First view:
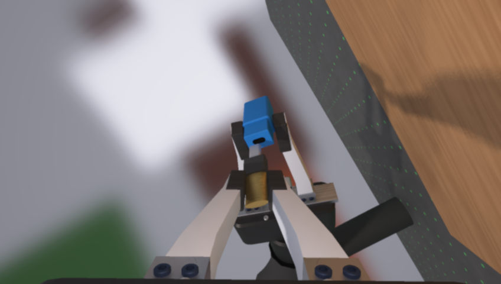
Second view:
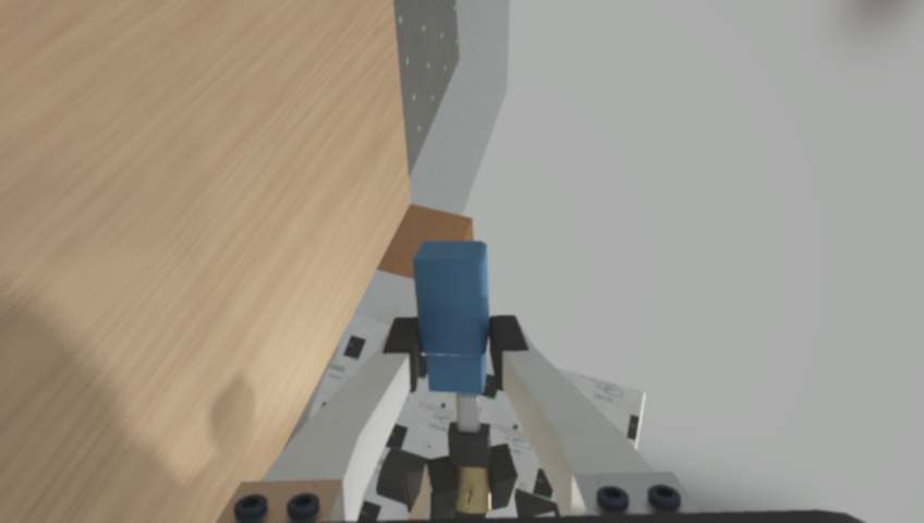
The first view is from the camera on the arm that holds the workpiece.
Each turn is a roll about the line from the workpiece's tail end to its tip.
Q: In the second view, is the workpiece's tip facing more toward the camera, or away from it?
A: Toward

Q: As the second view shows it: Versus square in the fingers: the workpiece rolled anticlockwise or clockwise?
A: Clockwise

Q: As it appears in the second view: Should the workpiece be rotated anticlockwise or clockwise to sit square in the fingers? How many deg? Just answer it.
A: Anticlockwise, 21°

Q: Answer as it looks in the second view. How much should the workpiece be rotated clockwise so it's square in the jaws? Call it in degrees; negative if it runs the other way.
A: -21
